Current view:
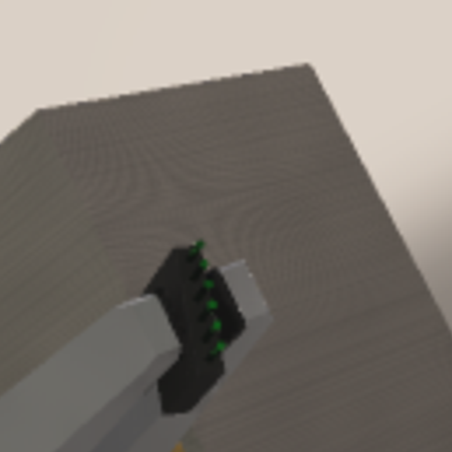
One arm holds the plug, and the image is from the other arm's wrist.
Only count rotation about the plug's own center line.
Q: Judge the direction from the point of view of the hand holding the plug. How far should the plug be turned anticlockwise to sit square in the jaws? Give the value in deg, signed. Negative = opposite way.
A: -15.4

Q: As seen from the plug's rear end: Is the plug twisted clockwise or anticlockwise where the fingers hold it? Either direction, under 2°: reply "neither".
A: Anticlockwise

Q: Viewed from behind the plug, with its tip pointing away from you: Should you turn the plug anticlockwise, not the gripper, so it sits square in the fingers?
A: No
